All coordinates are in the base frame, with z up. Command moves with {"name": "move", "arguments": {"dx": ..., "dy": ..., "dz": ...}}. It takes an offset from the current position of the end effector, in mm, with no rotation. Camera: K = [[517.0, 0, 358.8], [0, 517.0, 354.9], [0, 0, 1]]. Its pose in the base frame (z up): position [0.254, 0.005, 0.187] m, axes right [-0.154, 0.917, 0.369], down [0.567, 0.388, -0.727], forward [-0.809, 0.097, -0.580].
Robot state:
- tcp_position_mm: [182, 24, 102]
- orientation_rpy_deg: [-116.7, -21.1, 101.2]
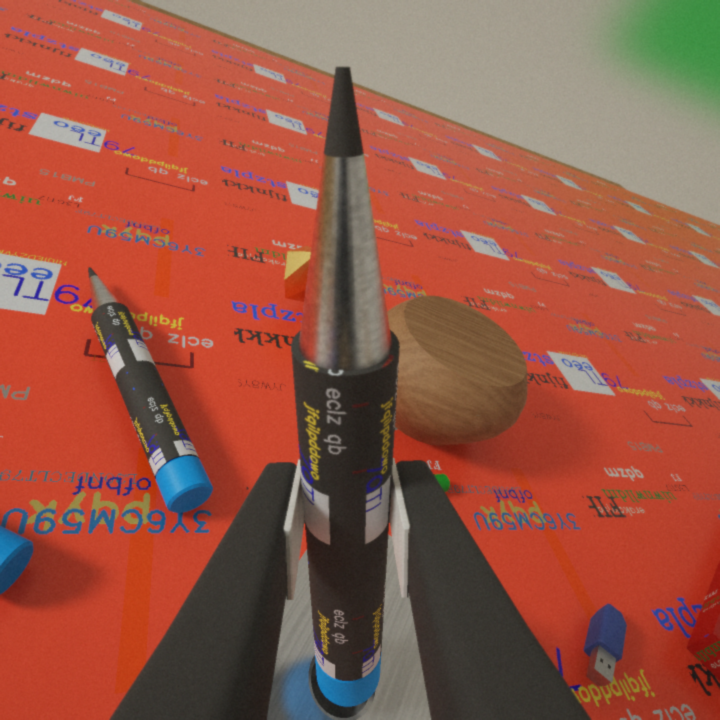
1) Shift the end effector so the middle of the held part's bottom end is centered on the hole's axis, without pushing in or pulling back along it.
{"name": "move", "arguments": {"dx": 0, "dy": 0, "dz": 0}}
